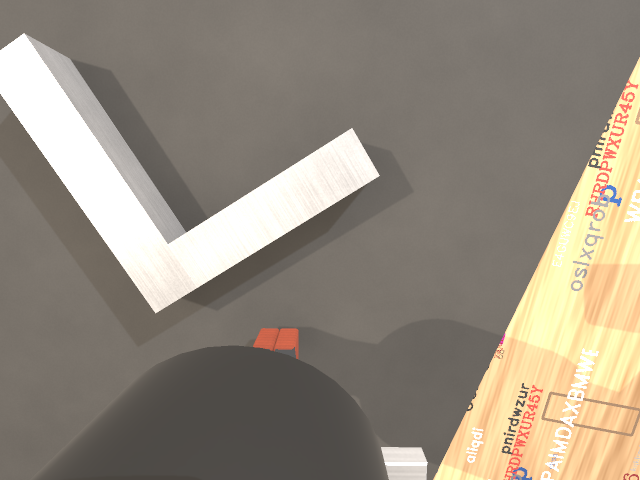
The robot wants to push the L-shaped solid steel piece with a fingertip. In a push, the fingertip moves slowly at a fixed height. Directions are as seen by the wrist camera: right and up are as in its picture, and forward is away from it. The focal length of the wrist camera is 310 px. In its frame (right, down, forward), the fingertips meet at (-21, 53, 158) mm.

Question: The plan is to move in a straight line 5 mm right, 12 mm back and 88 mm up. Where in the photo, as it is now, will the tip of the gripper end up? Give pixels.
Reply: (287, 165)

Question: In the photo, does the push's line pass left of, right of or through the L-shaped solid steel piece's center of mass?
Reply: Right of it

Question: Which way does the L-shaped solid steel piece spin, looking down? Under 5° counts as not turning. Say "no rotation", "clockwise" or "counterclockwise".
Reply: counterclockwise
